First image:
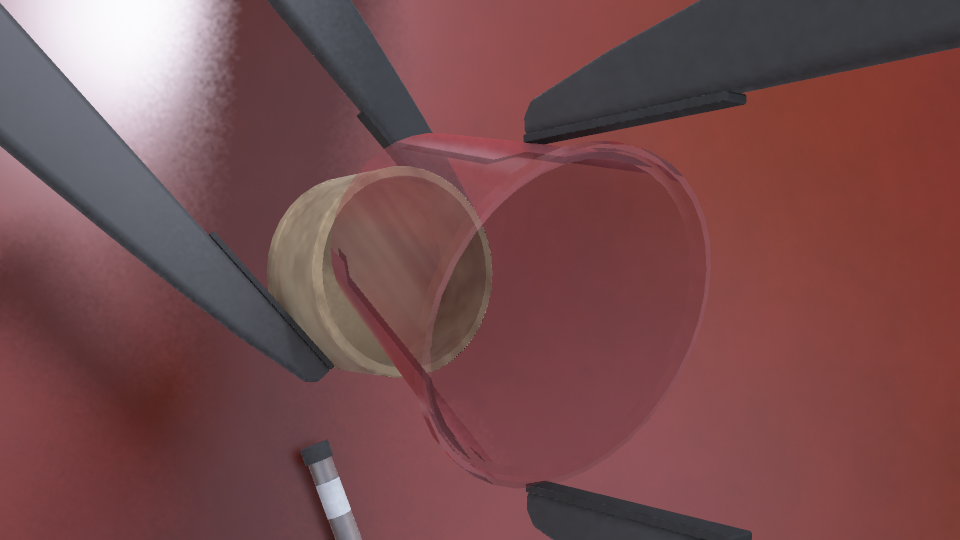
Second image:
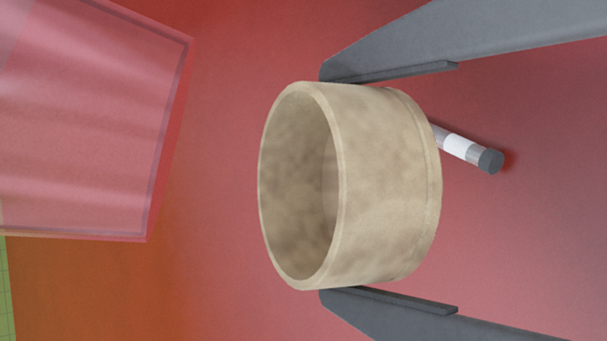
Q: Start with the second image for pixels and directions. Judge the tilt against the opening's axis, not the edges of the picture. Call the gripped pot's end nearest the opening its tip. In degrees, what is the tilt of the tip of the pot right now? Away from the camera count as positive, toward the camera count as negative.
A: -16°
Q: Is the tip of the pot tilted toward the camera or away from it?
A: toward
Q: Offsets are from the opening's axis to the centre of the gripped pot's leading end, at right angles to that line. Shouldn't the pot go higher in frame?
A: No
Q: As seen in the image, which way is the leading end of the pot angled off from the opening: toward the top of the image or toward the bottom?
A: bottom
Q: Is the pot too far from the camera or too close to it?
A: Too close to the camera, by 15.0 mm.
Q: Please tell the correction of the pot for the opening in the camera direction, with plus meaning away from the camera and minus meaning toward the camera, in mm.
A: +15.0 mm
